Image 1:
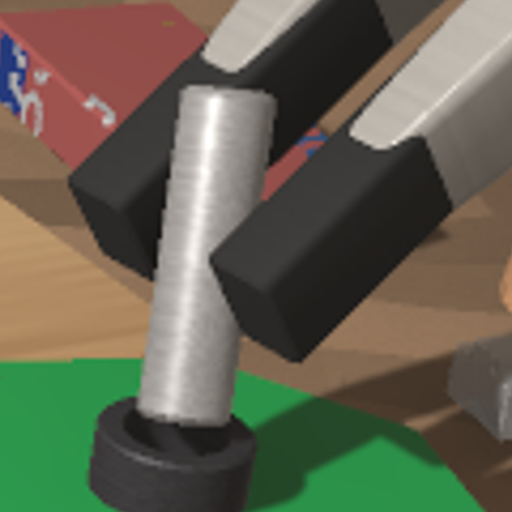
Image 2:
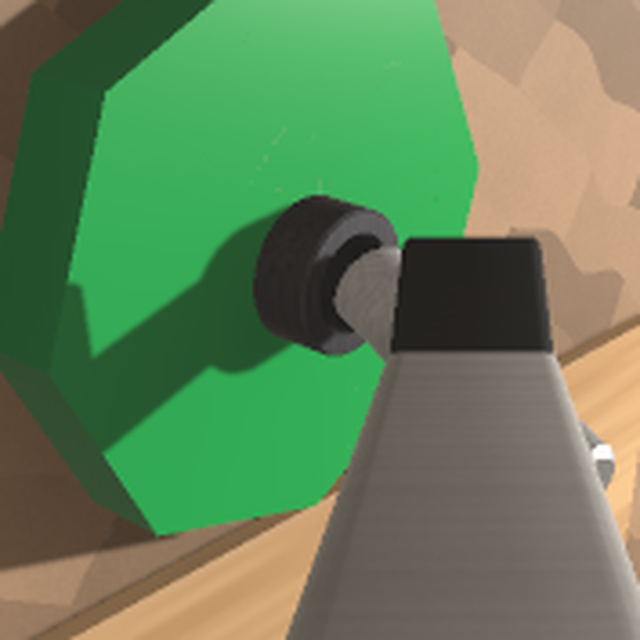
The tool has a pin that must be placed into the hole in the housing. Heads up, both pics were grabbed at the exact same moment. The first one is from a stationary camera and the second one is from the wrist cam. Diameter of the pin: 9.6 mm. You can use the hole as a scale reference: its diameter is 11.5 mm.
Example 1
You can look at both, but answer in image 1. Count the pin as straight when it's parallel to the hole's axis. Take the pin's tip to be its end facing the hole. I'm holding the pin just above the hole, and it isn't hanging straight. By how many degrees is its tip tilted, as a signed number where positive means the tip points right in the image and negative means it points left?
2°
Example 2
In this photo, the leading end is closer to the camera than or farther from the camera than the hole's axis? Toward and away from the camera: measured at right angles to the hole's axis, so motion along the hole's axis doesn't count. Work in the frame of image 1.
Closer
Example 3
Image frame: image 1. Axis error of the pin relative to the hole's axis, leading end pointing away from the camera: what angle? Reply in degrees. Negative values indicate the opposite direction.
-21
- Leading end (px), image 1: (182, 420)
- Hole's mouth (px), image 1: (177, 429)
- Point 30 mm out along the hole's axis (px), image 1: (224, 170)
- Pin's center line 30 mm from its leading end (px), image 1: (223, 134)
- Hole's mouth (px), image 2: (355, 284)
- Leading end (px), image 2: (368, 280)
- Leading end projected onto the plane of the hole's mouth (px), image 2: (356, 276)
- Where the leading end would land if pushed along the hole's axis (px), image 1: (180, 433)
